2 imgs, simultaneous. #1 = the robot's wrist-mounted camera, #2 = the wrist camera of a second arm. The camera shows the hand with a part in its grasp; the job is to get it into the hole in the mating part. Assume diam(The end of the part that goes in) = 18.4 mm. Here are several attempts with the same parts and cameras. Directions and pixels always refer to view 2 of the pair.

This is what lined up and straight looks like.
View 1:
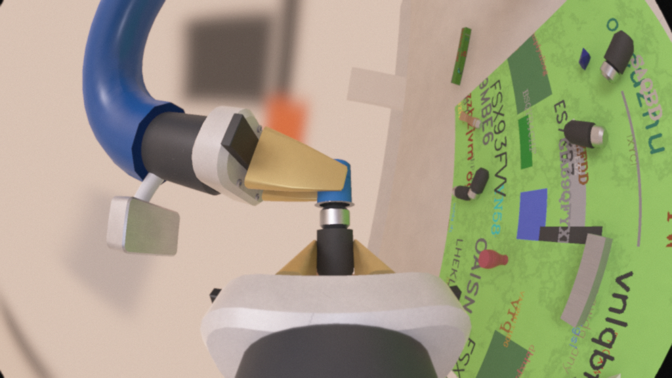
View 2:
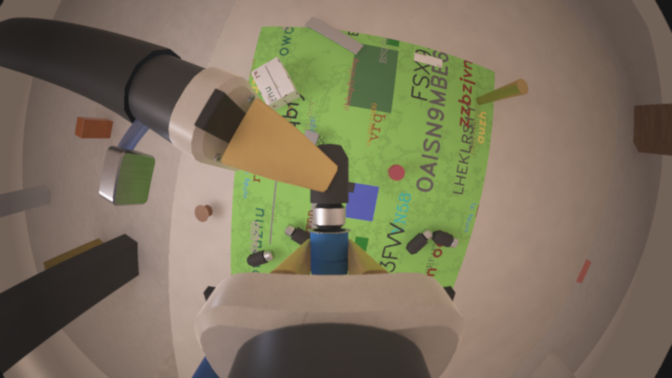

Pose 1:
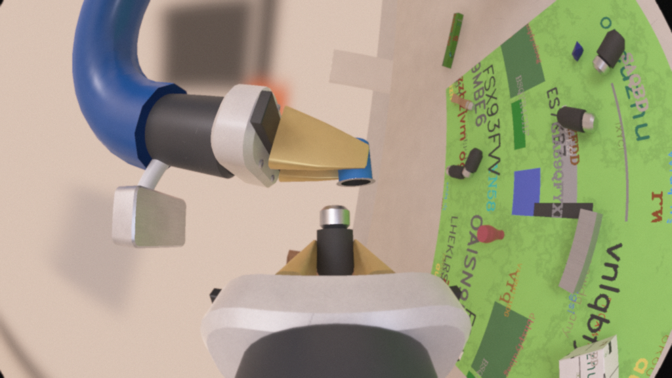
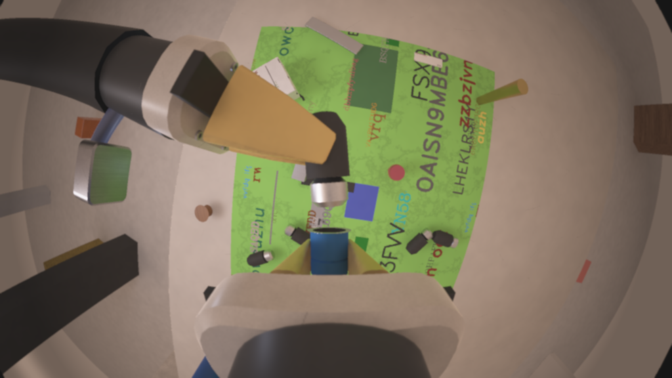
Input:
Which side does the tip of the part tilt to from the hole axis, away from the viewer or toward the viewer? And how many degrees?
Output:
Away, 2.9 degrees
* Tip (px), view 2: (330, 205)
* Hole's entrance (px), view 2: (329, 230)

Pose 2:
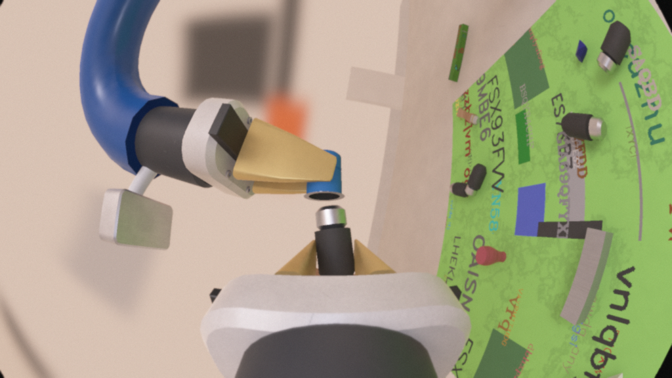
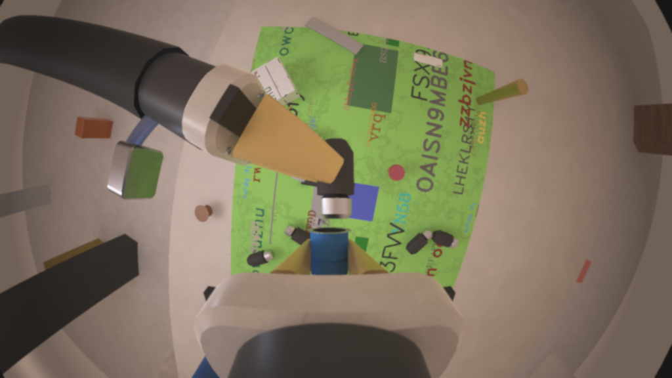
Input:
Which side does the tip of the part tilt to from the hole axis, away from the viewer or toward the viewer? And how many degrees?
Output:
Toward, 5.9 degrees
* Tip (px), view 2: (335, 218)
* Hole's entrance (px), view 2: (329, 230)

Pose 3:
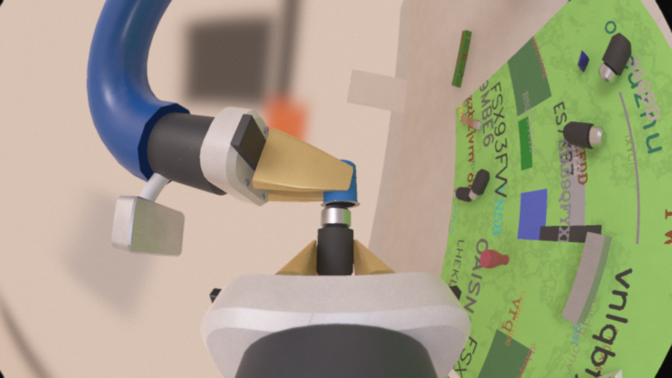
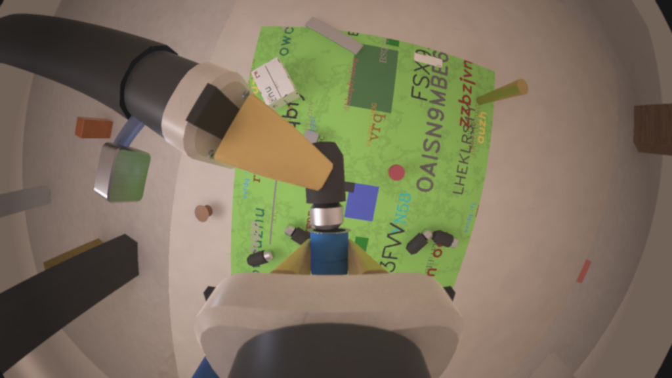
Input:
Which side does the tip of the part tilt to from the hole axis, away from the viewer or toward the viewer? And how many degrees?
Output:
Away, 1.8 degrees
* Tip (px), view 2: (327, 227)
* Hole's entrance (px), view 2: (329, 230)
